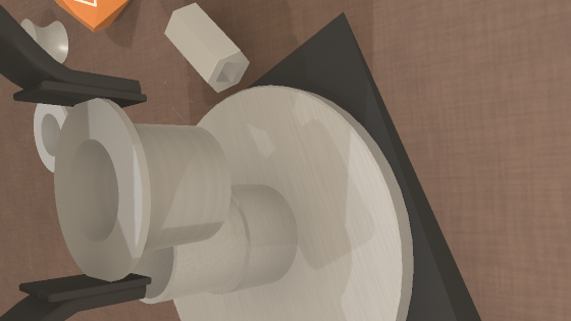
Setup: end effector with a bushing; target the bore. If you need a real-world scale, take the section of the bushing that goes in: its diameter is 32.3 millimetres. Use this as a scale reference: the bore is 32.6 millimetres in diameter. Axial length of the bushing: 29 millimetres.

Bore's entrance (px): x=144, y=247
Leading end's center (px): x=192, y=184
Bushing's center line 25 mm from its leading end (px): x=109, y=189
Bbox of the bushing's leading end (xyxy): [160, 126, 231, 241]
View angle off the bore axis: 59°
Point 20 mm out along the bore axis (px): x=84, y=255
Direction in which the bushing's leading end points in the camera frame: [0.70, -0.07, 0.71]
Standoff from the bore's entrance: 1.5 mm
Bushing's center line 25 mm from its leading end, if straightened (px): x=109, y=185
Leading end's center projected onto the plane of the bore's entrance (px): x=196, y=184
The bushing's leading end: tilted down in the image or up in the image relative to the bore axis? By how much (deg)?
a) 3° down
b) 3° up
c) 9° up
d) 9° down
b
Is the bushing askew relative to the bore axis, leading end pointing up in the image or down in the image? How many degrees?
Up, 3°
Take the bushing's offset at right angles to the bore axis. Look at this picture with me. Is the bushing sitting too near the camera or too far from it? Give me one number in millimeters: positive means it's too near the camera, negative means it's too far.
+29.7 mm
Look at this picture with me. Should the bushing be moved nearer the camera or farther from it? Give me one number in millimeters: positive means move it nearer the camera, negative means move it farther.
-29.7 mm
